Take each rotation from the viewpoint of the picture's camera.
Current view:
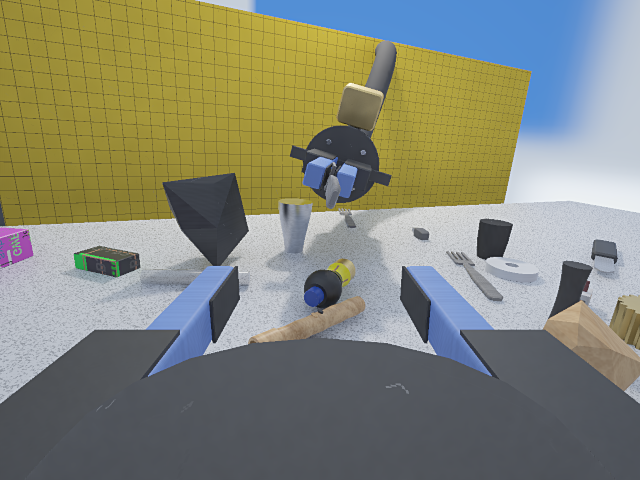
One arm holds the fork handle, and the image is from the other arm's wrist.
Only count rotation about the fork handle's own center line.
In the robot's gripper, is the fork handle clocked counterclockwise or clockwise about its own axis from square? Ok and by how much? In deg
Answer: Clockwise, 4°
